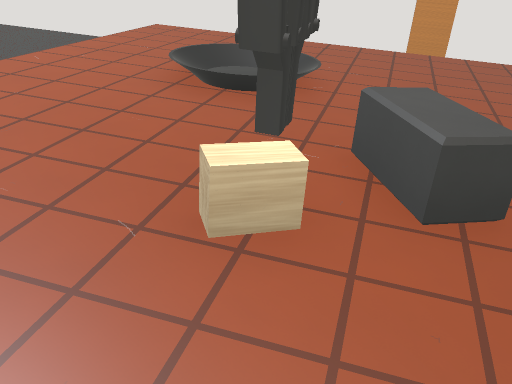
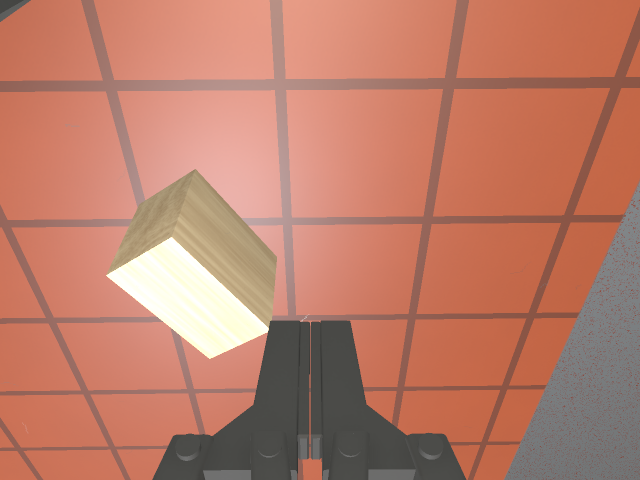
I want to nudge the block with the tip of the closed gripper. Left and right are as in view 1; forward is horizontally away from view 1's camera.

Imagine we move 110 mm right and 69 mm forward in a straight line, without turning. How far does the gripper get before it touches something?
All the way
